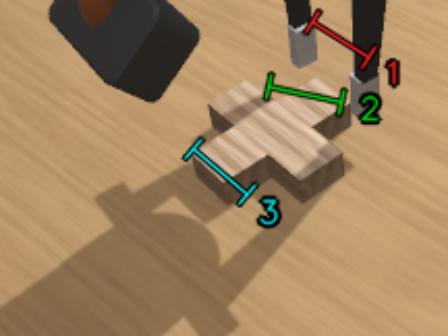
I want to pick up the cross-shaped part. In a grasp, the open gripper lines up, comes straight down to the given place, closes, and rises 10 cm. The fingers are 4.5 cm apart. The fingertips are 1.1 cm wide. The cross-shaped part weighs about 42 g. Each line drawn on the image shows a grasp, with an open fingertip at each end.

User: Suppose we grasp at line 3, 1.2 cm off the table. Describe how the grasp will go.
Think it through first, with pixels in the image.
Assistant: Open fingertips: (193, 148) and (247, 194)
Way in: clear.
The fingers overlap it by 0.6 cm from their tips.
Width at the pads: 2.8 cm
Once gripped, the pads press on it head-on.
Weight: about 42 g
Center of mass: (274, 138), 3.6 cm horizontally from the middle of where it's gripped
The pads can hold that.
Answer: It's held firmly, and lifts cleanly.
